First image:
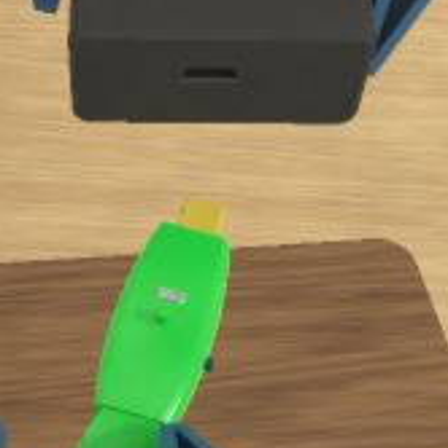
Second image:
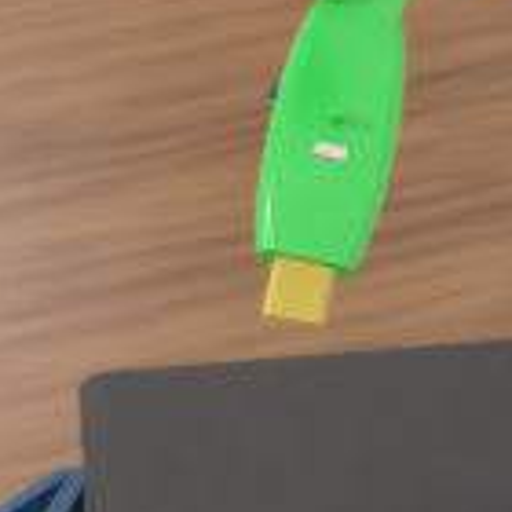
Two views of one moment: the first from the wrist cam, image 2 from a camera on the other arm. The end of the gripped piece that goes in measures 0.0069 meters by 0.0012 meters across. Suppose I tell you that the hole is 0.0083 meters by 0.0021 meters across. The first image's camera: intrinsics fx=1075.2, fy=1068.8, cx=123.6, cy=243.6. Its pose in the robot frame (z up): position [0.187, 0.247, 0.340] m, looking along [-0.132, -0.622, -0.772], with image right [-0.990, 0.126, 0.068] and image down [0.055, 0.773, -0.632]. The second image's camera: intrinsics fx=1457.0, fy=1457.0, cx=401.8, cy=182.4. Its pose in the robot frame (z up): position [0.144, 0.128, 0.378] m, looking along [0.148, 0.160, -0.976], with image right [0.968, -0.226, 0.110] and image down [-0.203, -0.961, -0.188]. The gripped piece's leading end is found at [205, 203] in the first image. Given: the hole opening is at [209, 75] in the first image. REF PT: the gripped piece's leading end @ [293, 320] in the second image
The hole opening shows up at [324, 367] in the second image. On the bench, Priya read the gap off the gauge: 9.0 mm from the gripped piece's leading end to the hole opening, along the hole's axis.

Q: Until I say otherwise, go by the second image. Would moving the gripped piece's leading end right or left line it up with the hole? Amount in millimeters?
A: right, 2.7 mm

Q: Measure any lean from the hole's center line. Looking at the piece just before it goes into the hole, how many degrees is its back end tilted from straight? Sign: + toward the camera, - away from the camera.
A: -3°

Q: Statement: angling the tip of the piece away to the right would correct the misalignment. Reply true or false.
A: true

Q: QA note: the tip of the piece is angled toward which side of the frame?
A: Left

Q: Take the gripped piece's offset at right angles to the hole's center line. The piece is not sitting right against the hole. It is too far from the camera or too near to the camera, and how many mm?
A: Too far from the camera, by 19.0 mm.
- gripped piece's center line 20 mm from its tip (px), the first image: [168, 313]
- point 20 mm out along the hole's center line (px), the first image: [214, 189]
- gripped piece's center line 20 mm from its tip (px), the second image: [328, 153]
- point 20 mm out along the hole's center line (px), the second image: [304, 168]
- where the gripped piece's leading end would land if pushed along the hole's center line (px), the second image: [300, 402]
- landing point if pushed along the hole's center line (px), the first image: [203, 156]
